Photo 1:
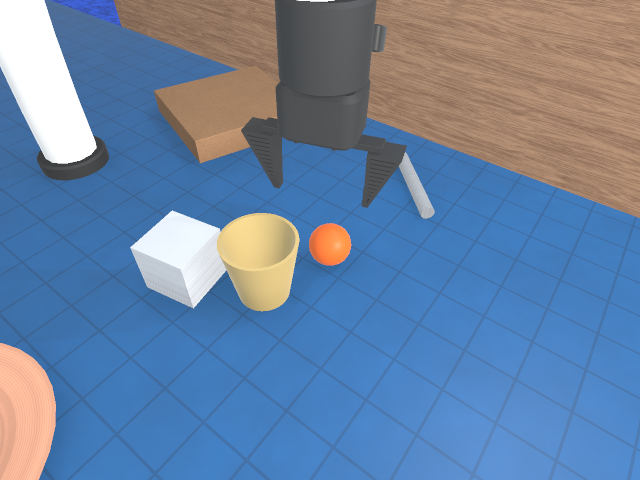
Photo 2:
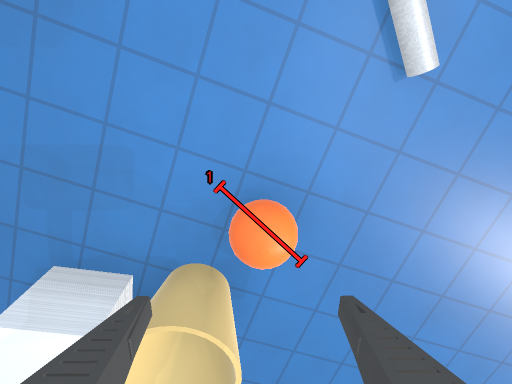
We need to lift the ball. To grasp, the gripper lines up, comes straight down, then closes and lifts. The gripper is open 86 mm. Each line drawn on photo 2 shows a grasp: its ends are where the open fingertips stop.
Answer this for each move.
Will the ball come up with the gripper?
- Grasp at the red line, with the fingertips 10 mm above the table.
Yes.
